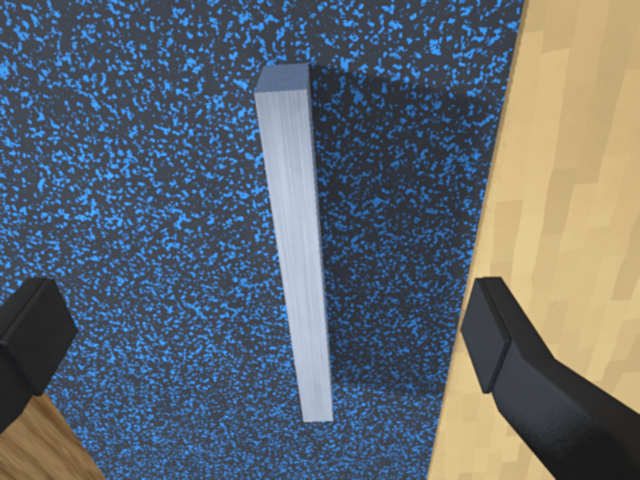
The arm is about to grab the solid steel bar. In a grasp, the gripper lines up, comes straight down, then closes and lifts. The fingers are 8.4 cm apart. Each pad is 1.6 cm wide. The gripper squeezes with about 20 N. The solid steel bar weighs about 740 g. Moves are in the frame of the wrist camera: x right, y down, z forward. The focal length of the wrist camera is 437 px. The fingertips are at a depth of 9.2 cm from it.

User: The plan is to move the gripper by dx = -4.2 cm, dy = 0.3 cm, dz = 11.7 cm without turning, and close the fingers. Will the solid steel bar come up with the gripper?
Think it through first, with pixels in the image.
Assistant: Open fingertips: [122, 275] and [298, 274]
Their height above the table: 1.0 cm
Way in: a finger hits the solid steel bar at [299, 293].
Answer: No
